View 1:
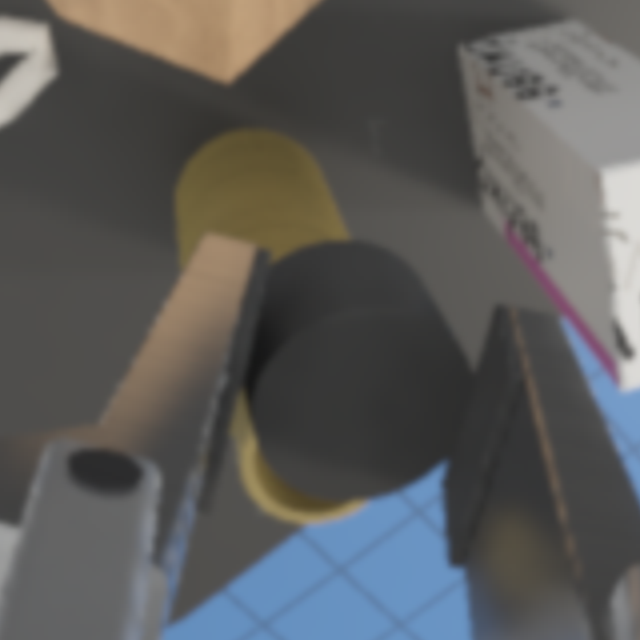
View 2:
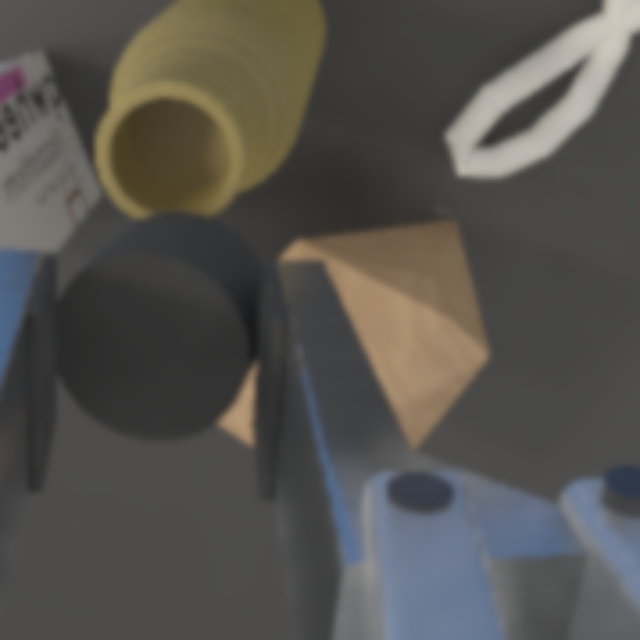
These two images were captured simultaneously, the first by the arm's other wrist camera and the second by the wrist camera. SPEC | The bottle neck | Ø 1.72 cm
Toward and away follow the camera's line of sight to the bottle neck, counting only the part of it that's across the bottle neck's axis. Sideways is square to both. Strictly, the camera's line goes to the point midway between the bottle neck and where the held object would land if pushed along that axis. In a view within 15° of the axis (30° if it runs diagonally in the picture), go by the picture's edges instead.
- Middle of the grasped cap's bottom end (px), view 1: x=333, y=332
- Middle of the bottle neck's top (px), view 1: x=317, y=460
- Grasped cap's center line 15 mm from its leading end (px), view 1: x=364, y=405
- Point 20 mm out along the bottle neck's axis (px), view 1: x=345, y=564
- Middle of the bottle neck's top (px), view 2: x=169, y=157
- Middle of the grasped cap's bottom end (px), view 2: x=181, y=298
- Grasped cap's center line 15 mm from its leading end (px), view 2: x=148, y=348
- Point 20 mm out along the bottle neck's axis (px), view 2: x=131, y=213
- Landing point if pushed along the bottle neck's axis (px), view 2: x=184, y=293
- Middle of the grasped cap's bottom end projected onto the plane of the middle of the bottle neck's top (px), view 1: x=331, y=325
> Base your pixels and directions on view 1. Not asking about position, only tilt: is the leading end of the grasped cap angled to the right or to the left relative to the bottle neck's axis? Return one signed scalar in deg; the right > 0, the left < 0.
-2
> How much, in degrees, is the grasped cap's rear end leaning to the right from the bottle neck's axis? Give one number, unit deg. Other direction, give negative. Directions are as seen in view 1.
2
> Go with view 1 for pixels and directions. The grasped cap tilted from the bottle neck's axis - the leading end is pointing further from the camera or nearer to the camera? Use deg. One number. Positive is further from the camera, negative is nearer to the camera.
-4
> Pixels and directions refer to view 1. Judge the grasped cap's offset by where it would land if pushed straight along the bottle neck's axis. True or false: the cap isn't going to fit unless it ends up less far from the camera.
False
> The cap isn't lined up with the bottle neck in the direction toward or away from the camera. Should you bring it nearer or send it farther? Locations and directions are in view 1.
Farther
